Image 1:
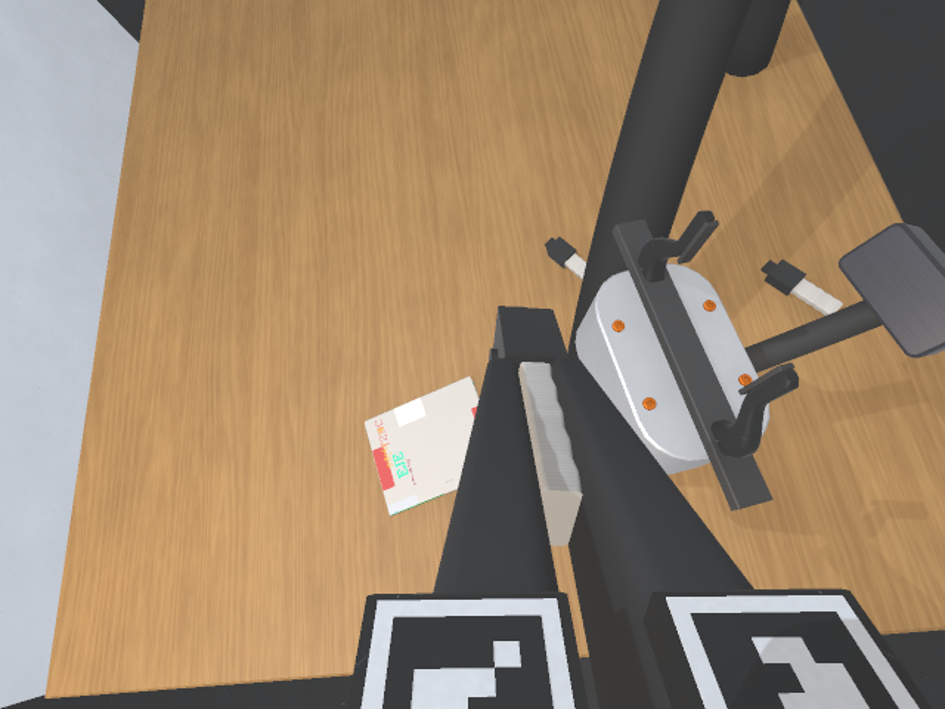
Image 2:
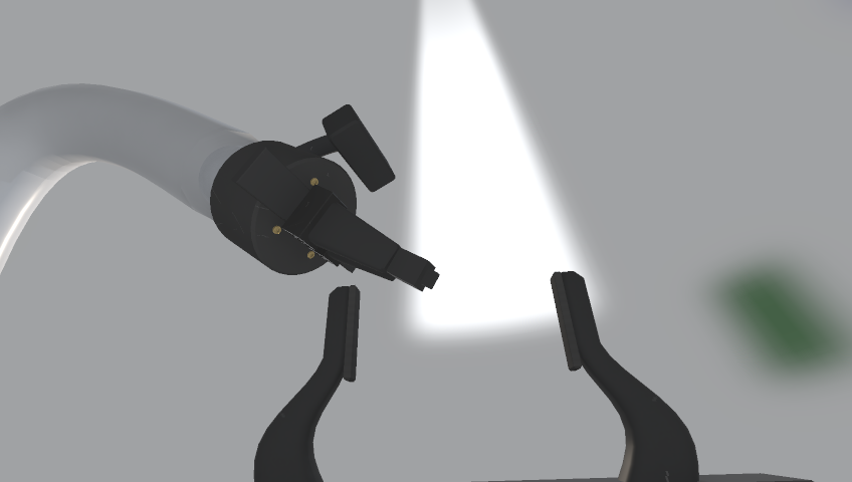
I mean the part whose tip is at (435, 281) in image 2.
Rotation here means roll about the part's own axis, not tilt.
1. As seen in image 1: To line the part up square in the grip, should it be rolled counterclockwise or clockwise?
counterclockwise

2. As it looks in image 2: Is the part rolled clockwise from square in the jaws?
no

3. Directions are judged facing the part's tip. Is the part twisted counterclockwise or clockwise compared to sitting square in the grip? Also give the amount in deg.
counterclockwise, 4.6°
